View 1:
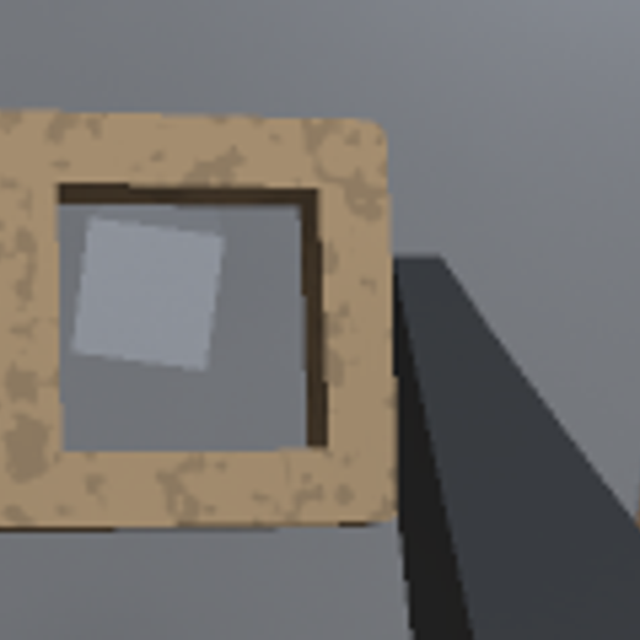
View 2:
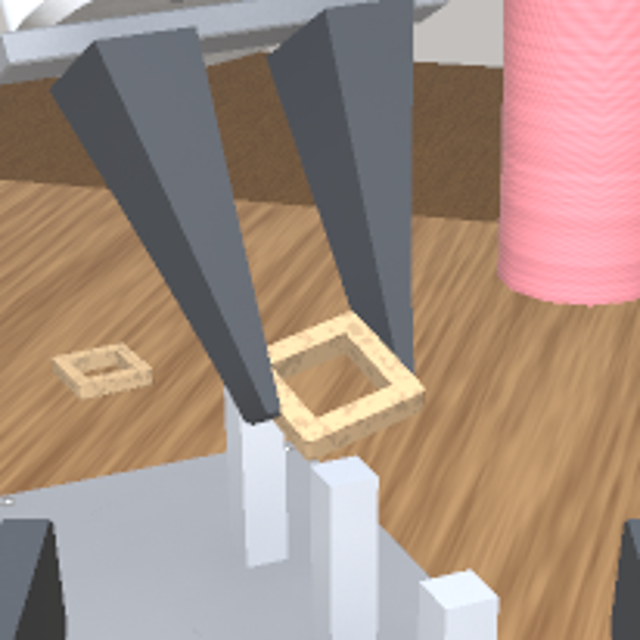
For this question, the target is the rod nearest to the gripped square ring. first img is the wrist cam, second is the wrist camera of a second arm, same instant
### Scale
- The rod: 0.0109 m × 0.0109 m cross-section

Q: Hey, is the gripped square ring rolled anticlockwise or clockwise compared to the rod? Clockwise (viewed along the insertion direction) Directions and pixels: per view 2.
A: anticlockwise

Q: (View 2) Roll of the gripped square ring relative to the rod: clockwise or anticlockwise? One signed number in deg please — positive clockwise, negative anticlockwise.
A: -7.9

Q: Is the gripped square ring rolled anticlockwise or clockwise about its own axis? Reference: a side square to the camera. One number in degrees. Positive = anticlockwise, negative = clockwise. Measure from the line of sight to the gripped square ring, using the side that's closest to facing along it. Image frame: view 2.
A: 31.2

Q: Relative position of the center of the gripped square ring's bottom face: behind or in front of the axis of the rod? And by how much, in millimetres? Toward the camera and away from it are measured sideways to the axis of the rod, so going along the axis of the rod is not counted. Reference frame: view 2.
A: 0.7 mm in front

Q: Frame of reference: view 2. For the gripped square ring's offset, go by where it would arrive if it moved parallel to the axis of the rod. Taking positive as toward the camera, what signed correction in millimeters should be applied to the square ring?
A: -0.7 mm

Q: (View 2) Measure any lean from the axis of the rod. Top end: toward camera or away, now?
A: toward

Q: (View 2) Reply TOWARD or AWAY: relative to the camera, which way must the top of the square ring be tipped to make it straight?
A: AWAY
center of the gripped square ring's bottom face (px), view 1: x=178, y=331
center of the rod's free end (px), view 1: x=147, y=294
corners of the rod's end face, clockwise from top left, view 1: x=89, y=217, x=224, y=236, x=205, y=370, x=71, y=351
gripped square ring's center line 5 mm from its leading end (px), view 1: x=191, y=318
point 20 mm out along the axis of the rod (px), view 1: x=141, y=324
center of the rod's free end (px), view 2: x=343, y=471
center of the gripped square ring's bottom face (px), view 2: x=331, y=395
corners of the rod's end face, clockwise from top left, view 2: x=310, y=465, x=356, y=455, x=378, y=477, x=330, y=487
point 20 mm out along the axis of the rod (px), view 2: x=343, y=383
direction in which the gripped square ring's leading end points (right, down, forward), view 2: [0.00, 0.60, 0.80]
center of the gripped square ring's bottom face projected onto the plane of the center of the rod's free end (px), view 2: x=331, y=472
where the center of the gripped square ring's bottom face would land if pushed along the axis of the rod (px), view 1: x=179, y=304
